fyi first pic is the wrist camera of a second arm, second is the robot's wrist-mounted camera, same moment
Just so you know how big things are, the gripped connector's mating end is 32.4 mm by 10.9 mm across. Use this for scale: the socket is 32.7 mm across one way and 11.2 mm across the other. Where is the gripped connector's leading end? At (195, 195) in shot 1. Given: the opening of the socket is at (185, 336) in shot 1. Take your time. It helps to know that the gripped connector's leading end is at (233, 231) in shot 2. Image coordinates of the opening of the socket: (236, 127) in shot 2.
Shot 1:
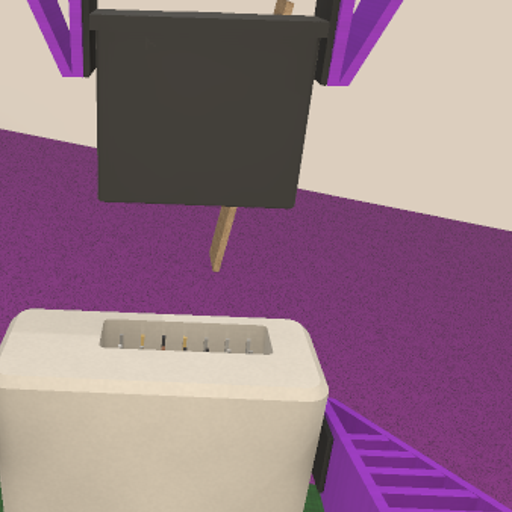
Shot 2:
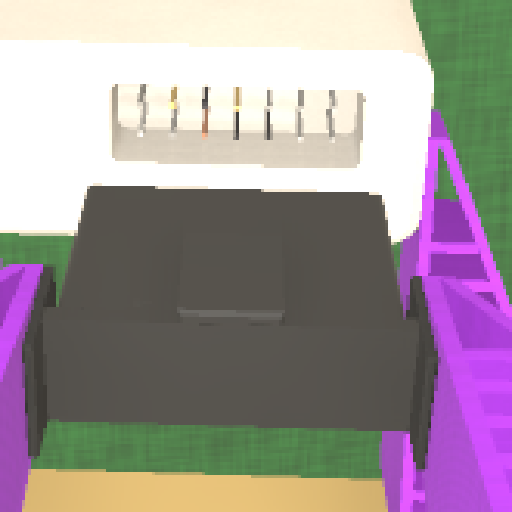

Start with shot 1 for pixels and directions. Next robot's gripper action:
It's lined up and straight, so push it straight in.
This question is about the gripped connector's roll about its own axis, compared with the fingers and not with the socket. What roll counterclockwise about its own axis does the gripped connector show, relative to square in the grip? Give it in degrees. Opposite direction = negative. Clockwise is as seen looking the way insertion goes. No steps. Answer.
0
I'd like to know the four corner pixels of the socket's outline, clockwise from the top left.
(104, 318), (266, 325), (274, 354), (98, 347)
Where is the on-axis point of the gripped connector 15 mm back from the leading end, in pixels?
(201, 103)
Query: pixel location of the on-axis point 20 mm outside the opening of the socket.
(192, 239)
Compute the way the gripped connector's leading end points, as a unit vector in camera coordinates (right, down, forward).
[-0.03, 0.85, 0.53]
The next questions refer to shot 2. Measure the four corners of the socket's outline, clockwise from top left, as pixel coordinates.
(109, 83), (366, 90), (360, 169), (110, 162)
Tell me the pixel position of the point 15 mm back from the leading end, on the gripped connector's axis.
(231, 304)
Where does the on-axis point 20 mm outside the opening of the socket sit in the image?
(234, 198)
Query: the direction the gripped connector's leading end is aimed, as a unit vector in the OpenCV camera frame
[0.02, -0.47, 0.88]
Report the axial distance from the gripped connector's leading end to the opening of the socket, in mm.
27.9
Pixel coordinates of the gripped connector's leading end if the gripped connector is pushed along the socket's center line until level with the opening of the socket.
(236, 127)
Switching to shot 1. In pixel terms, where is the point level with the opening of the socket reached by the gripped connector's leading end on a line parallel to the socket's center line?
(185, 336)
